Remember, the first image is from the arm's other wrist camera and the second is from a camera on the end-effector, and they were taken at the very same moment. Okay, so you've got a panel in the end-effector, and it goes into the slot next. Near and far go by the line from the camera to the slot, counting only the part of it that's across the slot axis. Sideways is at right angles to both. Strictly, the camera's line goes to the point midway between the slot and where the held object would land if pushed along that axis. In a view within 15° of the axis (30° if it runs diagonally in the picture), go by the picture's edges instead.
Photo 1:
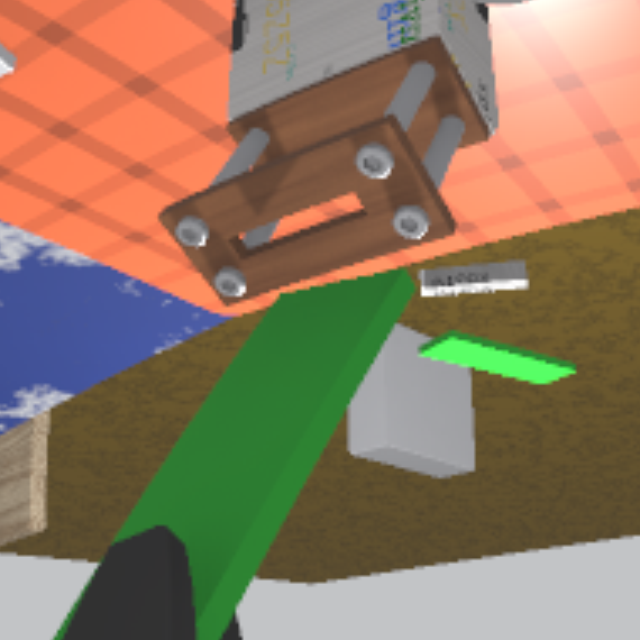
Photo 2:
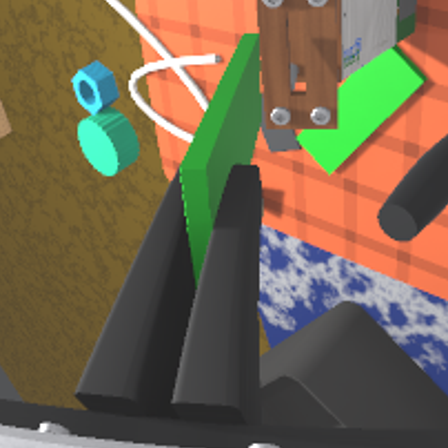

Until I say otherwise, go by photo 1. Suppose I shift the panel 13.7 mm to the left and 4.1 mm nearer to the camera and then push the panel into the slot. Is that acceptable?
Not yet. Swing the panel's back end 6.1 degrees to the right and 3.5 degrees nearer to the camera, pivoting on its tip. Then make that move, and push it straight in.
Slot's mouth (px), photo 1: (294, 227)
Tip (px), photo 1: (345, 290)
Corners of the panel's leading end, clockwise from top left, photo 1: (280, 293), (405, 266), (416, 288), (292, 312)
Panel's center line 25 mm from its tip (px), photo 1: (288, 378)
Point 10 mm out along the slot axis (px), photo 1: (277, 258)
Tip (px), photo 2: (253, 76)
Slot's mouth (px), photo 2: (296, 54)
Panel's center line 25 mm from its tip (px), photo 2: (242, 105)
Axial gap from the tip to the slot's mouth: 5.1 mm
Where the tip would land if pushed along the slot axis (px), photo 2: (255, 70)
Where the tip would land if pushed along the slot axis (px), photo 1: (353, 273)
